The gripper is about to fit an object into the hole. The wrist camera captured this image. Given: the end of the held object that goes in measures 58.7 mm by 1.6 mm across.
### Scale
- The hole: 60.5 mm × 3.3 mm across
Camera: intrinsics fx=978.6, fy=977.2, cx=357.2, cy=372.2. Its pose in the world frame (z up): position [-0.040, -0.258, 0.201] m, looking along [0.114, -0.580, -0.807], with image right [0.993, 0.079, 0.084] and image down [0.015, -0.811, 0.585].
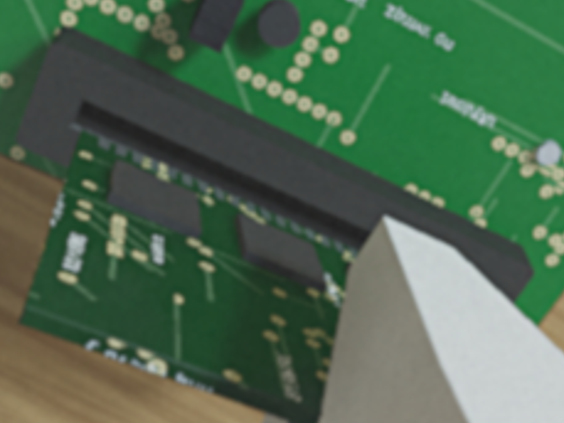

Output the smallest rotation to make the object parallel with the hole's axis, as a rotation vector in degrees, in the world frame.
[9, -5, 0]
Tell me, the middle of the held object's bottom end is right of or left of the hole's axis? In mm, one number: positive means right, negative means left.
2
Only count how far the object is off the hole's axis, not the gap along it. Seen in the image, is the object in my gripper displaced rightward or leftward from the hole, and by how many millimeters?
Rightward, 2 mm
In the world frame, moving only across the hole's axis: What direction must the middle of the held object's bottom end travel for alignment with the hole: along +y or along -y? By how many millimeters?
3 mm -y
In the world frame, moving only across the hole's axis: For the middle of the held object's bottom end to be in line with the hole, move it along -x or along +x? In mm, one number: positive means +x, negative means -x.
-2
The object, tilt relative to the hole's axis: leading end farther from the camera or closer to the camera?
farther
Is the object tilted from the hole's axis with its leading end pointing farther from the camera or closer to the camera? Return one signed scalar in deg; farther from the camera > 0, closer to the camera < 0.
9
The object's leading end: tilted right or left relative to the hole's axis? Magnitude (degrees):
6° left
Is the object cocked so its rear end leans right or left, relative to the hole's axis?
right
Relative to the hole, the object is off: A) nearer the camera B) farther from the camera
A
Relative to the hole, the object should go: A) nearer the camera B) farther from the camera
B
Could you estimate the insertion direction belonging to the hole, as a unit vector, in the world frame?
[0.00, 0.00, -1.00]
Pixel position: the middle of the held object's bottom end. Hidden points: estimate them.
[309, 236]
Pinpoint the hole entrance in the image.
[292, 211]
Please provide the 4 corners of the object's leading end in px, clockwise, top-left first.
[89, 132], [501, 314], [495, 324], [84, 144]
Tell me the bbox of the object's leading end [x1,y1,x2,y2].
[84, 132, 501, 324]
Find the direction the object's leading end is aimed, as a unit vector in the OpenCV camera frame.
[-0.17, -0.45, 0.88]
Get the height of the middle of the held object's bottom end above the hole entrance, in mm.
13
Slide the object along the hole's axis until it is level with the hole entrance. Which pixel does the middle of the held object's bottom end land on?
[305, 191]
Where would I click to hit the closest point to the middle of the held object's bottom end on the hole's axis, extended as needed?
[296, 257]
